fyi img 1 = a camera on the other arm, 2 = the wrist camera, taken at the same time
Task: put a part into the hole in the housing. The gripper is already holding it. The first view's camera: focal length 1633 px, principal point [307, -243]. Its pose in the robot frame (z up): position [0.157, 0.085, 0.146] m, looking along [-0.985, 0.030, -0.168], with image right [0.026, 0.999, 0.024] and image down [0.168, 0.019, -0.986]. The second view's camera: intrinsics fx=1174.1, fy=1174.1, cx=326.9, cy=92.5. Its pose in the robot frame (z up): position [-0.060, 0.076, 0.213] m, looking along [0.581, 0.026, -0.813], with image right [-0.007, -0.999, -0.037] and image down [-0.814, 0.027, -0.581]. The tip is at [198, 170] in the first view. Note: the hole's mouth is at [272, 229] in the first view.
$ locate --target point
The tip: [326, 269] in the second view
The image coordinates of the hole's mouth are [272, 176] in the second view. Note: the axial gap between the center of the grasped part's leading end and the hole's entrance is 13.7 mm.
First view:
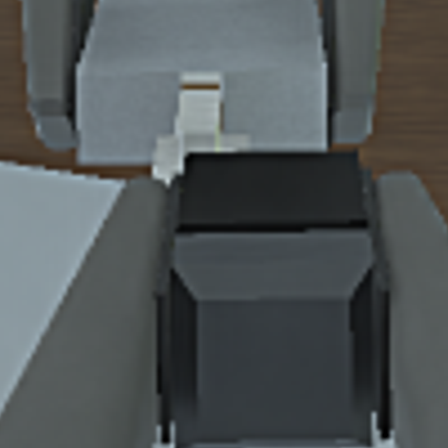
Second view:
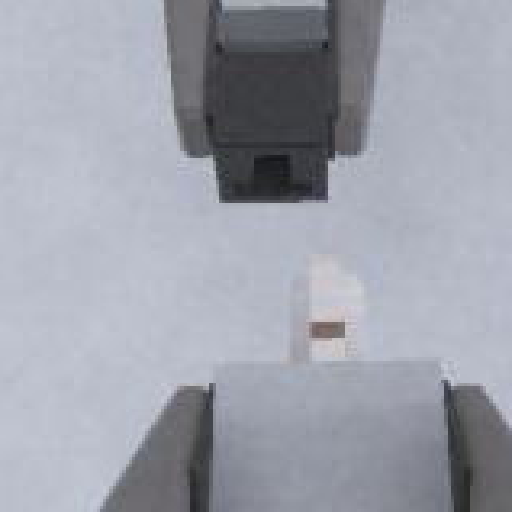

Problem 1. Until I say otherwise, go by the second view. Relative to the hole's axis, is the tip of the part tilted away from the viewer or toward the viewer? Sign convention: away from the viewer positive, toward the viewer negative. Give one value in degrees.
0

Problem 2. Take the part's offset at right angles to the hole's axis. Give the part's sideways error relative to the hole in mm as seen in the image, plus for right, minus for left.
+7.1 mm

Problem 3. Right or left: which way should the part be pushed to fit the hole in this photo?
It should be pushed to the left.
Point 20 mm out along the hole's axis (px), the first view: [271, 143]
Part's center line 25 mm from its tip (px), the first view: [205, 80]
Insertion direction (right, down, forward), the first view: [0.03, 0.15, -0.99]
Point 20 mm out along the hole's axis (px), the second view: [269, 317]
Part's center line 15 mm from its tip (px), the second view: [328, 384]
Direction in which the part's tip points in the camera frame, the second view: [-0.02, -0.82, 0.57]
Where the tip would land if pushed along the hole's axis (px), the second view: [325, 175]
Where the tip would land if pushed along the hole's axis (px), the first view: [192, 231]
